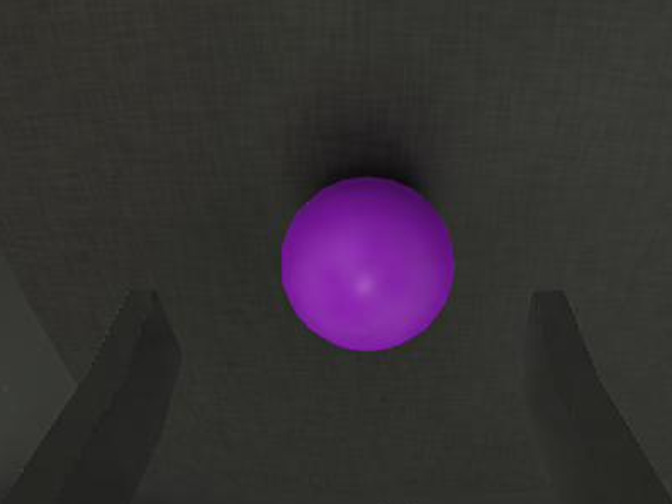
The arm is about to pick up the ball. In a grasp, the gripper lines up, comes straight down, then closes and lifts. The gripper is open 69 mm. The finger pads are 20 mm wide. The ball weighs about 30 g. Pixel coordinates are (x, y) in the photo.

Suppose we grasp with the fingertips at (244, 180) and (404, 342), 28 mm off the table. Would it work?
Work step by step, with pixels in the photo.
Way in: clear.
The fingers overlap it by 18 mm from their tips.
Width at the pads: 43 mm
Once gripped, the pads press on it about 10° from head-on.
Weight: about 30 g
Center of mass: (367, 263), 6 mm horizontally from the middle of where it's gripped
The pads can hold that.
Answer: Yes.
